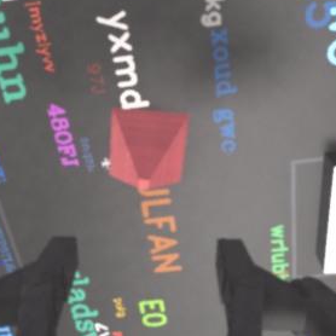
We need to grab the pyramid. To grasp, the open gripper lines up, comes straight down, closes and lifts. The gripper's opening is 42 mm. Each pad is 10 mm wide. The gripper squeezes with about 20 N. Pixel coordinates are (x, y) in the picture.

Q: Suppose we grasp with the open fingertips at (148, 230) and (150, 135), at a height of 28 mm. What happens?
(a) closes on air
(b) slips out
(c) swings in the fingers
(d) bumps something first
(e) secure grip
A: e
